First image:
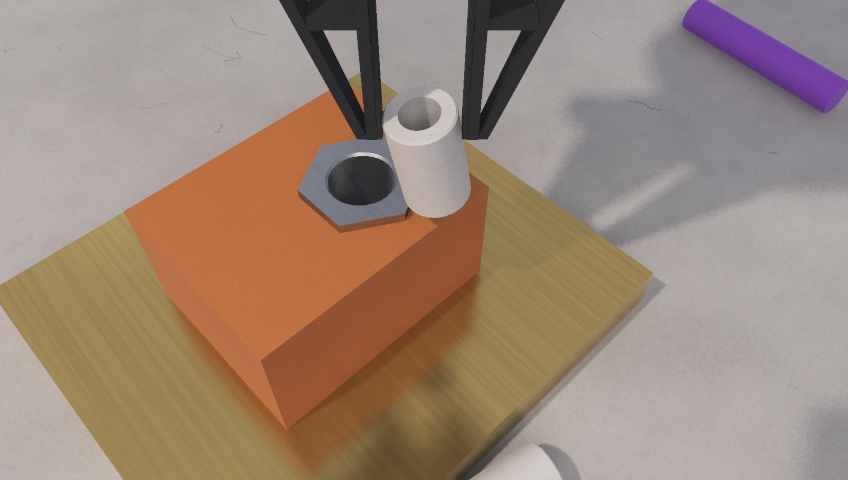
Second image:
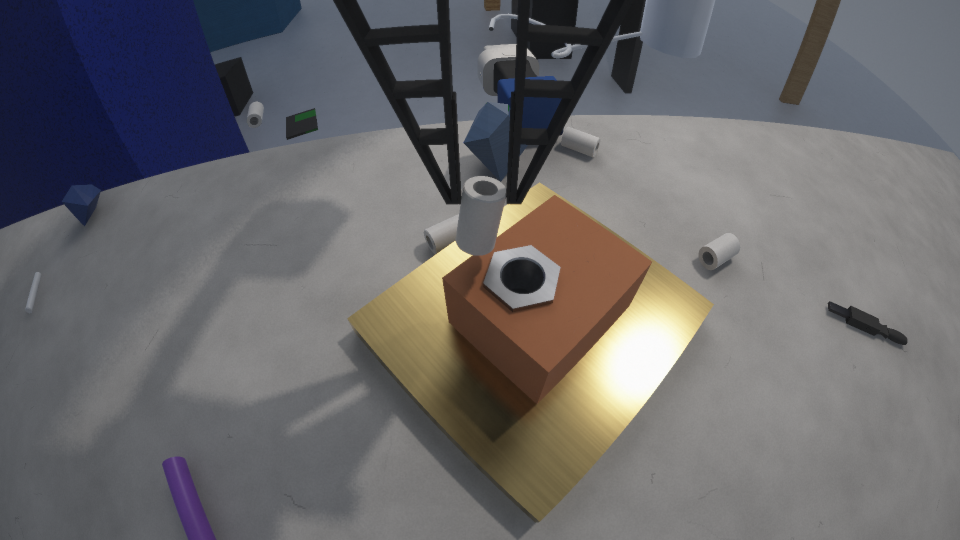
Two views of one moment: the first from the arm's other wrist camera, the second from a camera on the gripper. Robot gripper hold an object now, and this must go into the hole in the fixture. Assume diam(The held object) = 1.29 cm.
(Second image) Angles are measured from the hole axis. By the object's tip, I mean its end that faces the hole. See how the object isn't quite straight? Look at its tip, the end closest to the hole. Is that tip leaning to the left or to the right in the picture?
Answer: Left
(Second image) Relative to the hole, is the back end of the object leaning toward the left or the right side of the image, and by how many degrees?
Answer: Toward the right side, 8 degrees
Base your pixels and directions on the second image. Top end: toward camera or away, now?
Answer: away
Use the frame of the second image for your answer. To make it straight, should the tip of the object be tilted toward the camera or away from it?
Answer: The tip should be tilted 7° away from the camera.
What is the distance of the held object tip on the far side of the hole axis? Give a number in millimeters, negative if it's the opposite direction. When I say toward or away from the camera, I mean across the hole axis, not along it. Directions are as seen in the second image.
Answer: +7.9
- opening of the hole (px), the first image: (361, 178)
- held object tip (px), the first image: (437, 189)
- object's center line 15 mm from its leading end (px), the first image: (425, 138)
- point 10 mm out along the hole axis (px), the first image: (357, 142)
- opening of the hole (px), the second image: (522, 275)
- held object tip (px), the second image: (475, 241)
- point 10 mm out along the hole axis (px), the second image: (525, 255)
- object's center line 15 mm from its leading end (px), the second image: (482, 205)
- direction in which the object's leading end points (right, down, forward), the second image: [-0.15, 0.68, 0.71]
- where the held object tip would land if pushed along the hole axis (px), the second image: (475, 253)
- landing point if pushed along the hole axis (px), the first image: (436, 211)
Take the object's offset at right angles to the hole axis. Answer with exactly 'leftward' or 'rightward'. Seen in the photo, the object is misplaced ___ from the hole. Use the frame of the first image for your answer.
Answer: rightward
